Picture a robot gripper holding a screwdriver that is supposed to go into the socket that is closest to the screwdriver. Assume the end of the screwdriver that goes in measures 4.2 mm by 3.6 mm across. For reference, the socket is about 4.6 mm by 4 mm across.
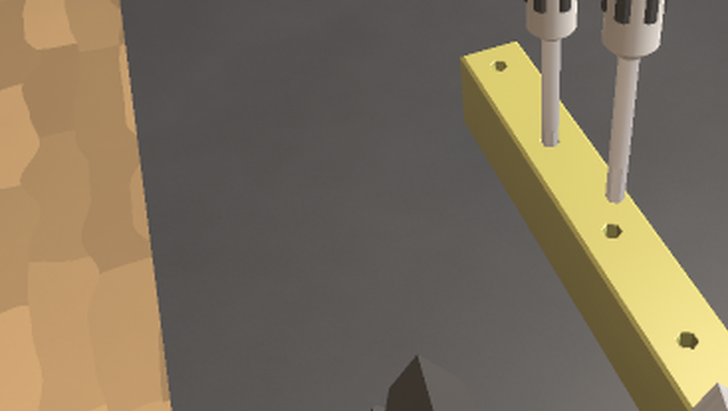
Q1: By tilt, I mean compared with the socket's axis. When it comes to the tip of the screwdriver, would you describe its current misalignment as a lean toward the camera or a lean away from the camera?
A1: Toward
